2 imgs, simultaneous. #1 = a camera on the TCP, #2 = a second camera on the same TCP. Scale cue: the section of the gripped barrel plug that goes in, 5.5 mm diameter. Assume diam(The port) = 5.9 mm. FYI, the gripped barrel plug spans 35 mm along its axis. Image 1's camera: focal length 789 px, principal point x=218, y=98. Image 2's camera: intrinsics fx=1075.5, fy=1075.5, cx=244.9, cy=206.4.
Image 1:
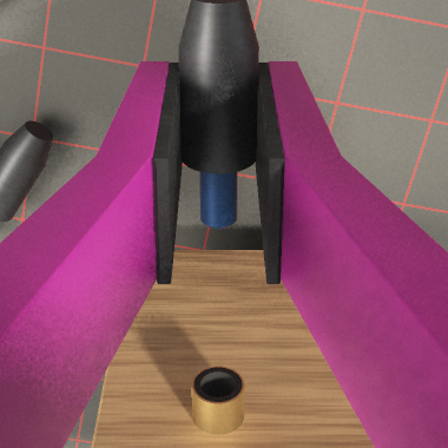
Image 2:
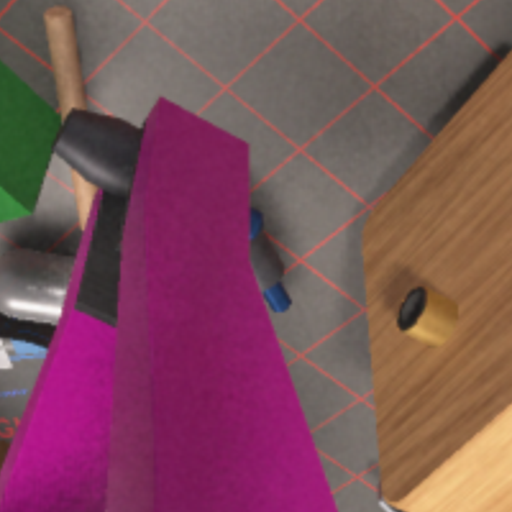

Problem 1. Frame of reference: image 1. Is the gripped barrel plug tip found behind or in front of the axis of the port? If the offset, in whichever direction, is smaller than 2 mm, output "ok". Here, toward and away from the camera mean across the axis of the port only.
ok
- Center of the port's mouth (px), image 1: x=218, y=384
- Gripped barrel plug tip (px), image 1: x=218, y=222
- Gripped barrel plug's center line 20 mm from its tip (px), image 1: x=218, y=98
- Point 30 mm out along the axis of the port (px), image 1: x=218, y=225
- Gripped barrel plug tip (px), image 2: x=257, y=228
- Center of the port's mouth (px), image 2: x=411, y=308
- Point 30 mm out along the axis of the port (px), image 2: x=260, y=230
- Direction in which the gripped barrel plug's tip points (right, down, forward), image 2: [0.85, 0.44, 0.29]
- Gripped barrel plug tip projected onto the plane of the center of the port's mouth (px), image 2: x=412, y=308
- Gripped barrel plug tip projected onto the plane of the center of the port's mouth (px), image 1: x=218, y=384
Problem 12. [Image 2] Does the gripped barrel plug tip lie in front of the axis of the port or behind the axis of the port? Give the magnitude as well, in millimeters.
0.1 mm in front
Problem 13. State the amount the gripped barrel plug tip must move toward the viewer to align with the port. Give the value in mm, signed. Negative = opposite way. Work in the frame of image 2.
-0.1
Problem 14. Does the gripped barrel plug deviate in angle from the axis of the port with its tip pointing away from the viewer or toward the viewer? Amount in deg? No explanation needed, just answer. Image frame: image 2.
0 degrees
